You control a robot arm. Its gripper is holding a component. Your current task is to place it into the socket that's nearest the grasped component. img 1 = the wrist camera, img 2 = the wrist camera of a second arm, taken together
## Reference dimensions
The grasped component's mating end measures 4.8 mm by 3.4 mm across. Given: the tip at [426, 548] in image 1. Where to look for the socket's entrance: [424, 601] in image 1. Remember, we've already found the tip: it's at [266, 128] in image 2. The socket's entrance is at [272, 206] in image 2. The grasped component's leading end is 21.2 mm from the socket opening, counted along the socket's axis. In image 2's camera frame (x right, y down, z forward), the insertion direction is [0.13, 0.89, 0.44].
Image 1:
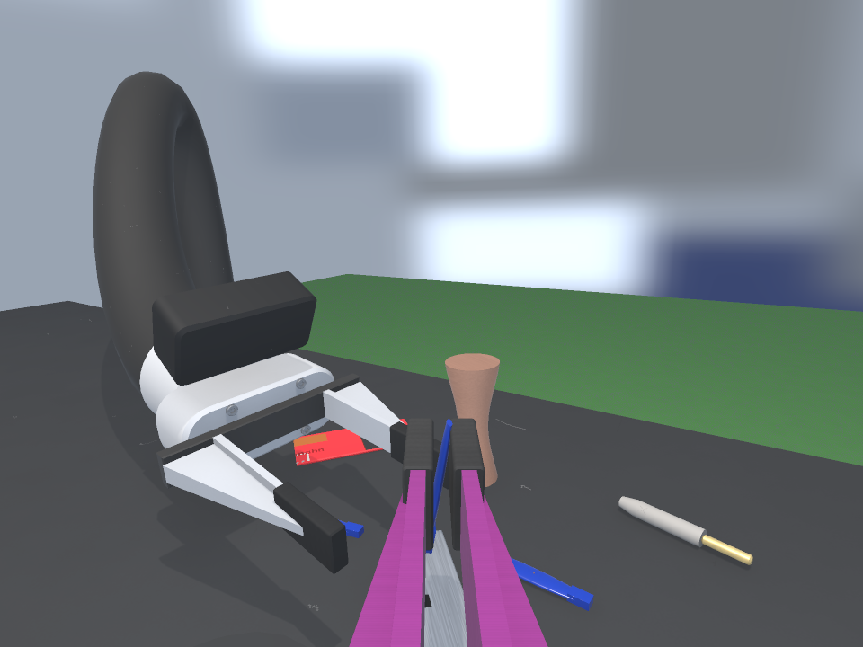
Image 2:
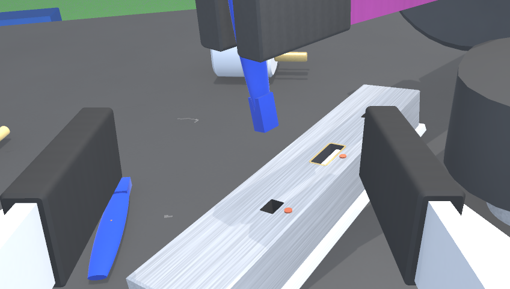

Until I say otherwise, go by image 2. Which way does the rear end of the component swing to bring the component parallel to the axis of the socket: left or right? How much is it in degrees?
3.3° right

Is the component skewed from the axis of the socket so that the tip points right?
yes

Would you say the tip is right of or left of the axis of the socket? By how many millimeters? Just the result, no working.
1 mm right

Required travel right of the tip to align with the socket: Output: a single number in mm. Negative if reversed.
-1

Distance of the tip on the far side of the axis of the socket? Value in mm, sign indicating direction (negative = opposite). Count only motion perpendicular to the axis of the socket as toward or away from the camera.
0

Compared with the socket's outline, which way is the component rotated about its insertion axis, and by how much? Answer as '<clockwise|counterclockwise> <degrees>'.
clockwise 9.0

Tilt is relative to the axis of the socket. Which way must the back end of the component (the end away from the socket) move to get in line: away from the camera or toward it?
Toward it

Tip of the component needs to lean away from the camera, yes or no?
Yes
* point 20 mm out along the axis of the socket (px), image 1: [427, 548]
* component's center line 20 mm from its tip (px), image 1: [436, 493]
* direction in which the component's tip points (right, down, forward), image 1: [-0.16, 0.96, 0.24]
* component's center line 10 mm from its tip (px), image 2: [258, 87]
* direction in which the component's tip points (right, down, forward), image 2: [0.19, 0.91, 0.36]
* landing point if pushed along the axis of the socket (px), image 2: [276, 204]
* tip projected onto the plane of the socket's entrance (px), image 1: [423, 603]
